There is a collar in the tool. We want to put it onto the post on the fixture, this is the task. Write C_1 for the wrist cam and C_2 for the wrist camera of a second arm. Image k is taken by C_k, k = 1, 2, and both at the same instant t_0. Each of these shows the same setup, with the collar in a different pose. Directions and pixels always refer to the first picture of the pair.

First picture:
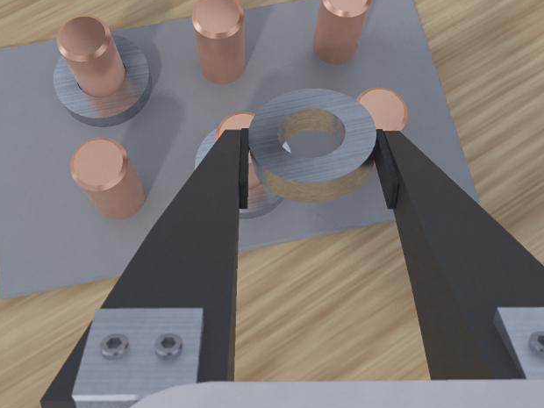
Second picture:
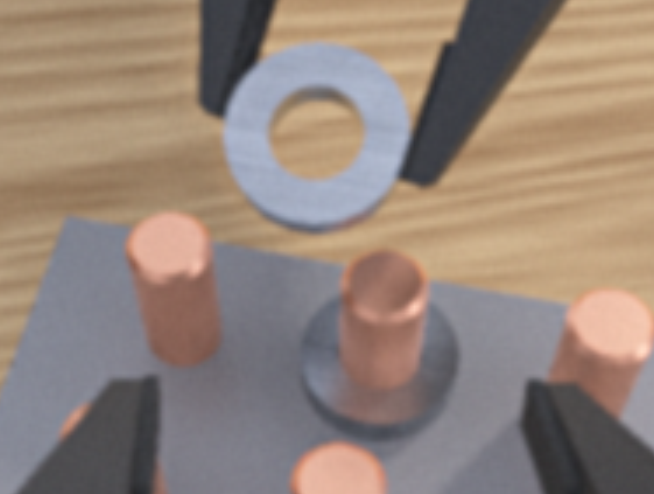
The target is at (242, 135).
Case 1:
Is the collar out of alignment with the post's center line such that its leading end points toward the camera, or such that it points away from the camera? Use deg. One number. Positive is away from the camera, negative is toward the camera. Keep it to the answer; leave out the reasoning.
-20.7
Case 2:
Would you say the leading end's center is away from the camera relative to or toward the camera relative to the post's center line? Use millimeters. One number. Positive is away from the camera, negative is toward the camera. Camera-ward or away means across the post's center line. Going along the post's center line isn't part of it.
-10.7
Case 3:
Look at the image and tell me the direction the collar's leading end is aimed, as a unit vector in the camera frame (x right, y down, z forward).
[0.07, 0.66, 0.74]

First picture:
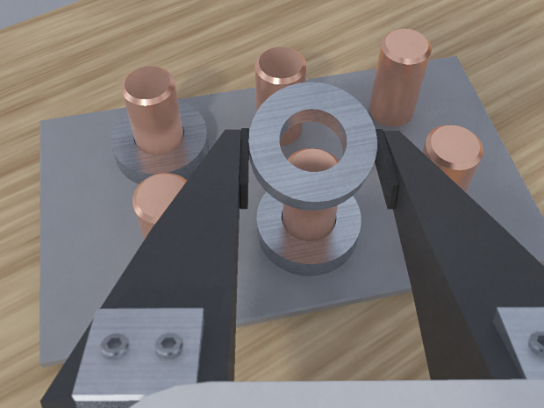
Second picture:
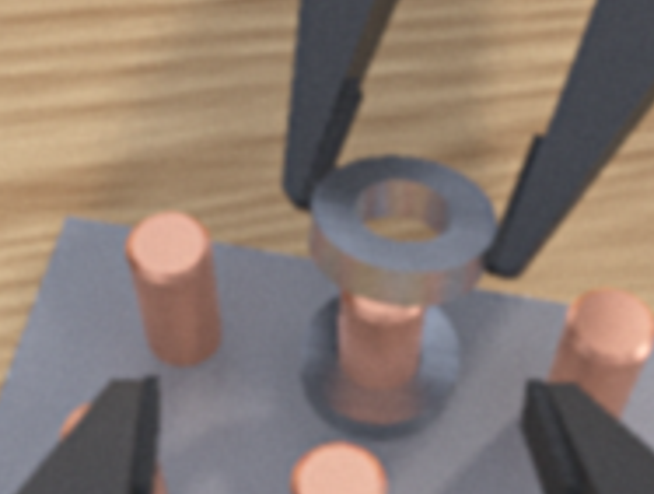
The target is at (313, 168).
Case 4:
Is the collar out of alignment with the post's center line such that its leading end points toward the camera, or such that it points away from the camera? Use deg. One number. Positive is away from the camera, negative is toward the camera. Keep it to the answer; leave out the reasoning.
15.8
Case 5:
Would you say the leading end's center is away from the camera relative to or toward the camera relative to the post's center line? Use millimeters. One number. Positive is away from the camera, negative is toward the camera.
-1.7
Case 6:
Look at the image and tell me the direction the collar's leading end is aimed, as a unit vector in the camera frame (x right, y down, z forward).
[-0.03, 0.35, 0.94]

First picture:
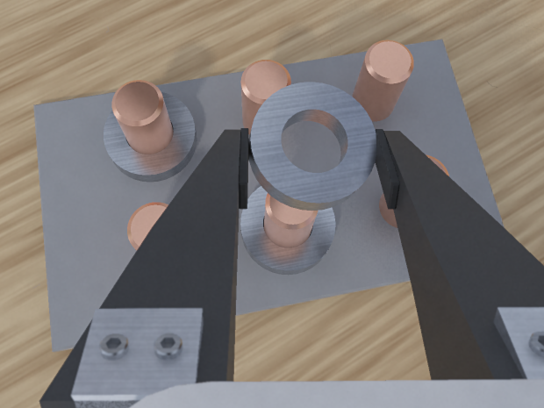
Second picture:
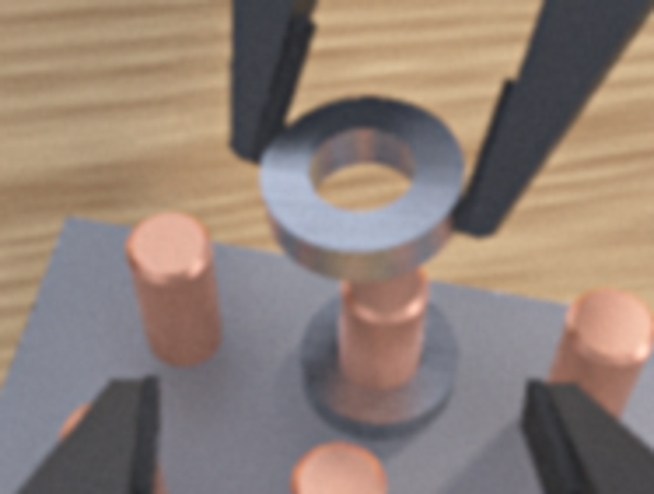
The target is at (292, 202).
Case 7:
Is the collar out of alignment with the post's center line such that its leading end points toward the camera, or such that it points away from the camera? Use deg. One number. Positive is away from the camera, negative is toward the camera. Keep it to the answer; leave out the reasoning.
0.3
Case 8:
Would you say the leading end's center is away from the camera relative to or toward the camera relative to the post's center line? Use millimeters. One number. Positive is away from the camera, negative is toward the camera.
6.5
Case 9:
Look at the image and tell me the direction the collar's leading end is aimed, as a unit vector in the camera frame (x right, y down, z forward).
[-0.13, 0.32, 0.94]

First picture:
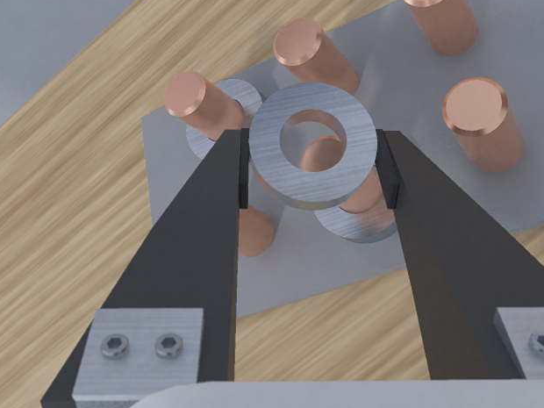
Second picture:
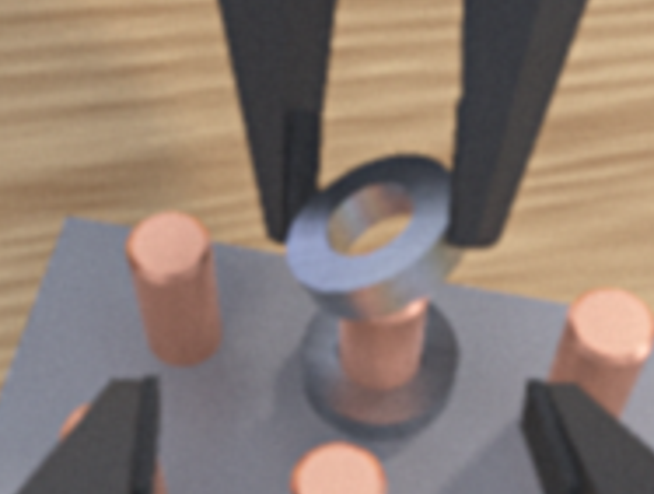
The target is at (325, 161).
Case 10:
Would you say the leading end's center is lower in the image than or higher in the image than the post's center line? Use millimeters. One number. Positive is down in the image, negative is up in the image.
0.2
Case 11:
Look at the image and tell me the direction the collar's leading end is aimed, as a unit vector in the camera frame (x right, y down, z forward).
[-0.03, 0.35, 0.94]
